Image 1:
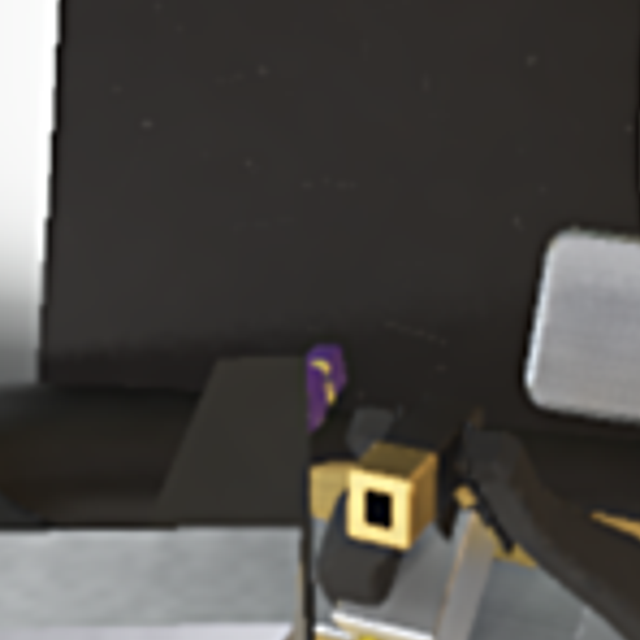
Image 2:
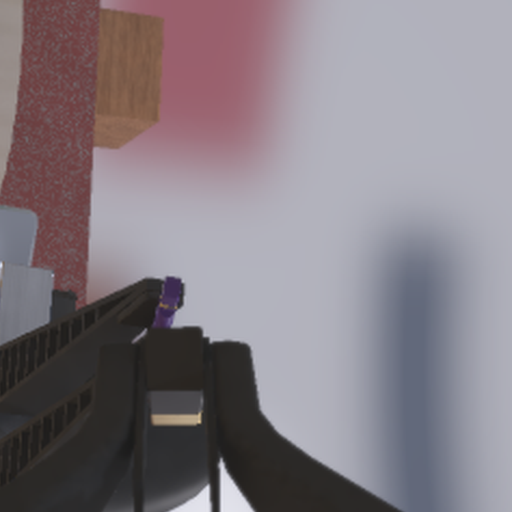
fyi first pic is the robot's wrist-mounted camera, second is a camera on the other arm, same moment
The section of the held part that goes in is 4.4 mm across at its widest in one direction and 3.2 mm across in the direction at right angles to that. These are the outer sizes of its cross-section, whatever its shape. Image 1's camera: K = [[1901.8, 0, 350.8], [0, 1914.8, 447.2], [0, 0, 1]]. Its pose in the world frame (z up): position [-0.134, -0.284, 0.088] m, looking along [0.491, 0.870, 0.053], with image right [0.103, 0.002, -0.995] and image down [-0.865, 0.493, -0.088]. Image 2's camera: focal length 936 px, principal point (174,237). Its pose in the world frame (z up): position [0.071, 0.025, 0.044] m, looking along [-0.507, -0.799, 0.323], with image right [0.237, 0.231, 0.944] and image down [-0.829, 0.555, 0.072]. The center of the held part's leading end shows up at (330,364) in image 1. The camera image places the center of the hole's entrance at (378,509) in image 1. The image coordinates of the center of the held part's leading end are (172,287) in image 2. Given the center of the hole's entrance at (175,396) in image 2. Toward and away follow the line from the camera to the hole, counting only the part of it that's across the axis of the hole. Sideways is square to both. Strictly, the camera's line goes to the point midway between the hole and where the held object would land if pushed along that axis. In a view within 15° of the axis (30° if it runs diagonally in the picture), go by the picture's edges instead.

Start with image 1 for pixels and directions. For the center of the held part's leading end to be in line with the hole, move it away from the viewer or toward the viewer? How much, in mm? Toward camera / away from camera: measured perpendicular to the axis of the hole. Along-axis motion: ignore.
19 mm away
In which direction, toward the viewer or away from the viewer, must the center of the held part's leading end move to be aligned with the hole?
Away
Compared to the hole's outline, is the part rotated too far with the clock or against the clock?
against
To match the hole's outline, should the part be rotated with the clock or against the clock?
with
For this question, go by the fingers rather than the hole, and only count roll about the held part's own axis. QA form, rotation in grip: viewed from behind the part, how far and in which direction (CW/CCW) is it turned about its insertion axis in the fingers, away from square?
8° CCW
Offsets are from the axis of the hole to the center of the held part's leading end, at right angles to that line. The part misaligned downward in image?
No
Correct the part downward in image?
Yes
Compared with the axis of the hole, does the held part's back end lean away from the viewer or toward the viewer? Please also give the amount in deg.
3 degrees toward
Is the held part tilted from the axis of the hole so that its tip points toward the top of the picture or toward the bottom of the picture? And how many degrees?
5 degrees up
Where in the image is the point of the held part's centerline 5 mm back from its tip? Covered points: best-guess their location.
(314,383)
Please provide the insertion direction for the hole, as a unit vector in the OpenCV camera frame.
[0.41, -0.39, 0.82]
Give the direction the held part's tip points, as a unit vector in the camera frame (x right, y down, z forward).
[0.32, -0.43, 0.85]
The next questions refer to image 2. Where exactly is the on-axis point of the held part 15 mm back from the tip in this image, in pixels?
(165,313)
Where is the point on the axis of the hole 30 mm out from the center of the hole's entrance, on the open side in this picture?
(176,431)
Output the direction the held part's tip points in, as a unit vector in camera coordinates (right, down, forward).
[0.10, -0.41, -0.91]
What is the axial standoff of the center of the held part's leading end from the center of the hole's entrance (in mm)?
15
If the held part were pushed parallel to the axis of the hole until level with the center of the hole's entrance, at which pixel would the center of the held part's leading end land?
(171,258)
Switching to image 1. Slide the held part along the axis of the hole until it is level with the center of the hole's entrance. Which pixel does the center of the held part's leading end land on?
(385,317)
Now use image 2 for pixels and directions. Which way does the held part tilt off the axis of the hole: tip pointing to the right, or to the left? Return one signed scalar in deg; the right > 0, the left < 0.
6
